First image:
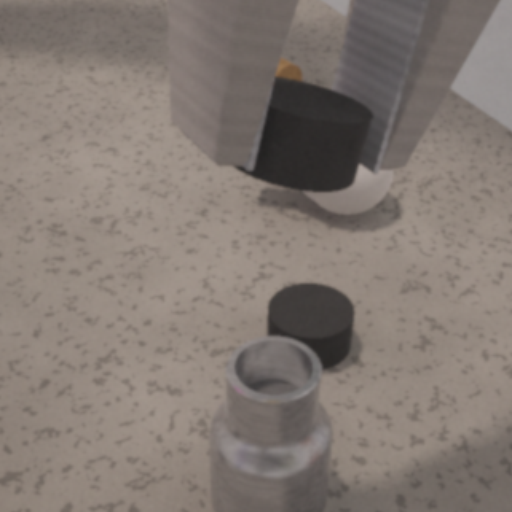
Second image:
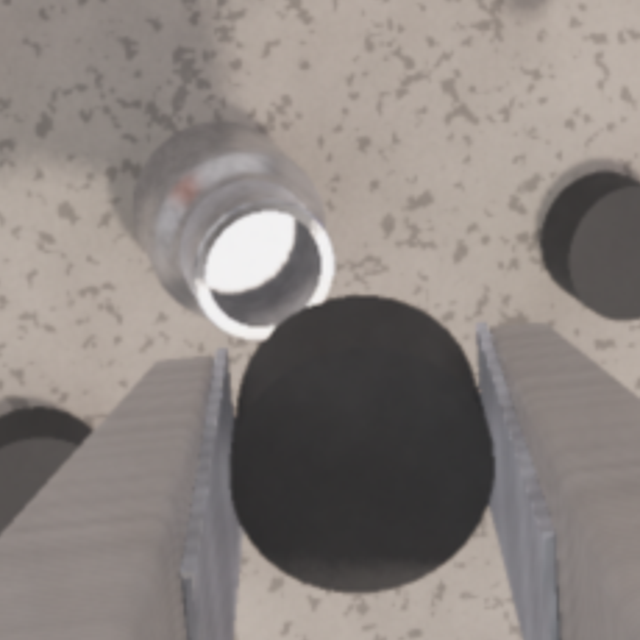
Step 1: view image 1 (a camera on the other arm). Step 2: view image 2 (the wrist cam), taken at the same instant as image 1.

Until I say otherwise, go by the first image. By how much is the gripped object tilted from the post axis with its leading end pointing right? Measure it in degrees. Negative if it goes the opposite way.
-11.1
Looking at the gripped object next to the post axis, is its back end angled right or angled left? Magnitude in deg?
11.1° right
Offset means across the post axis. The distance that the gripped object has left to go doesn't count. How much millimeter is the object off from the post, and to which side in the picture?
0.9 mm to the right
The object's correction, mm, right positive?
-0.9 mm
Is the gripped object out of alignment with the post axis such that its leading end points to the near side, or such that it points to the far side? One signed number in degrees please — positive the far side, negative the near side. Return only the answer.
-9.7
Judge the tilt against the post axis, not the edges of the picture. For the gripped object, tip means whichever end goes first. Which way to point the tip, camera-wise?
Away from the camera.
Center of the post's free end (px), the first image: (273, 366)
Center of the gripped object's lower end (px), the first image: (287, 164)
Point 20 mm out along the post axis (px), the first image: (277, 285)
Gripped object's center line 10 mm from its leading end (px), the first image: (301, 107)
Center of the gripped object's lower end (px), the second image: (358, 407)
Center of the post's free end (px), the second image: (265, 271)
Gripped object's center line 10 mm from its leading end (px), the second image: (362, 462)
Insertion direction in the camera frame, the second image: [-0.33, -0.09, 0.94]
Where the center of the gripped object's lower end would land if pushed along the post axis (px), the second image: (259, 268)
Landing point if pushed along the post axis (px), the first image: (278, 366)
